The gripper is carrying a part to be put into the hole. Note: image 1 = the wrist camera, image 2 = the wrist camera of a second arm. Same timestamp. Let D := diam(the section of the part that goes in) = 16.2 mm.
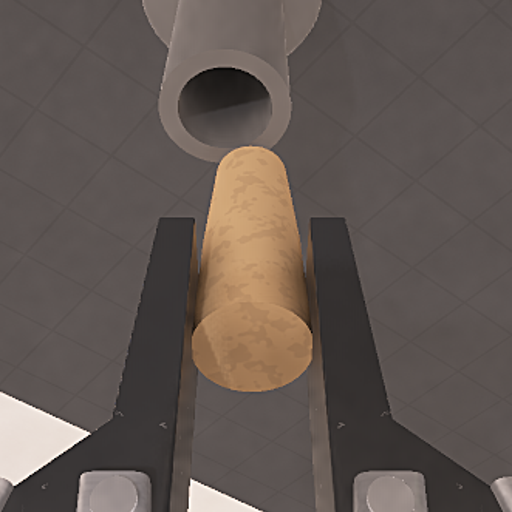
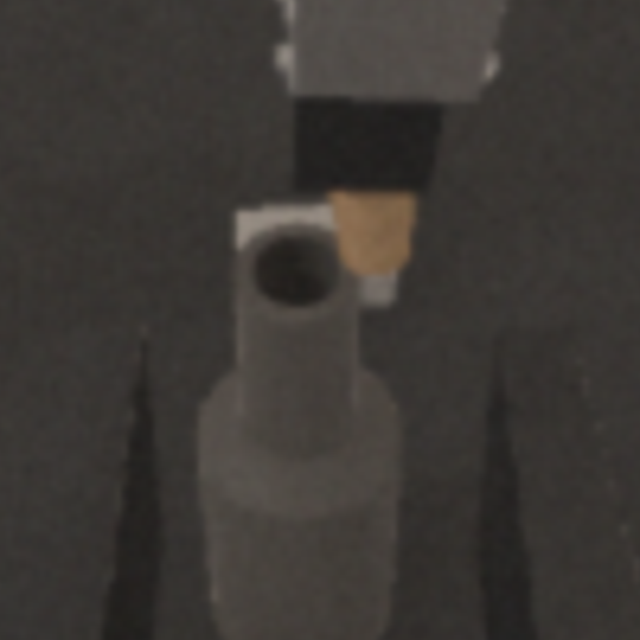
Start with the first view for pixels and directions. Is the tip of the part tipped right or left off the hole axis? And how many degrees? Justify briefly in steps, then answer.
Tip at [251, 176]
30 mm back along its center line: [251, 277]
If it were straight, that would be at [251, 287]
The difference has a component of 0.2 px right
At about 6.34 px/mm, that's 0.2 / 6.34 = 0.0 mm
Its rear end leans asin(0.0 / 30) = 0° that way
Answer: 0°
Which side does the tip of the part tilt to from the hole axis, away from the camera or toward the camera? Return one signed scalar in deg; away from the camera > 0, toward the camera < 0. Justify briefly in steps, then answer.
If it were straight, the part would be seen about 36° from end-on
It's seen about 32° from end-on
Its rear end leans 36 - 32 = 4° toward the camera, so its tip points away from the camera
Answer: 4
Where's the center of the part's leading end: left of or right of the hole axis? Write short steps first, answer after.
Tip at [251, 176], hole at [225, 109]
Gap along the axis ≈ 0.6 mm
Pushed straight in, it lands at [251, 174]
Its miss has a component of 28.1 px right
Scale that way ≈ 5.35 px/mm
Offset = 28.1 / 5.35 = 5.3 mm
Answer: right
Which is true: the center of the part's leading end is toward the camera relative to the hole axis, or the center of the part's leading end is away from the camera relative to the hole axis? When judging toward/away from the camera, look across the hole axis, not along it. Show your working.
The first view: tip at [251, 176], hole at [225, 109]
The second view: tip at [374, 249], hole at [297, 270]
Let g be the gap along the axis, d the offset away from the first view's camera, and s the offset to the right in the first view
s ≈ 5.3 mm
In the first view it looks 12.5 mm out along the axis: 0.52 g + 0.86 d - 0.03 s = 12.5
In the second view it looks 3.9 mm out along the axis: 0.63 g - 0.04 d + 0.77 s = 3.9
Solving: g = 0.6 mm, d = 14.3 mm
Answer: away
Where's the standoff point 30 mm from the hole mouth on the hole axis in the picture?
[218, 213]
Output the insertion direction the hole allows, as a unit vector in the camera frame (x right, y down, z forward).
[0.00, -0.56, 0.83]
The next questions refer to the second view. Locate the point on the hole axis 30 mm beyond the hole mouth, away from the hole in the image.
[295, 160]
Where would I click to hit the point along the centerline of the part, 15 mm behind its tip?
[371, 195]
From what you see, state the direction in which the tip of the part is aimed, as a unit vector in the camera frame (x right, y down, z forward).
[0.07, 0.67, 0.74]
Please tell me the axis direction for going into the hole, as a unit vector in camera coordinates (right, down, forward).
[0.00, 0.67, 0.74]
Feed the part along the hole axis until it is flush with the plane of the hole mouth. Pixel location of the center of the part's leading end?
[374, 251]
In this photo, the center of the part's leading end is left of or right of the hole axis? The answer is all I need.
right
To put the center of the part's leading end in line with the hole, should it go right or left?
left
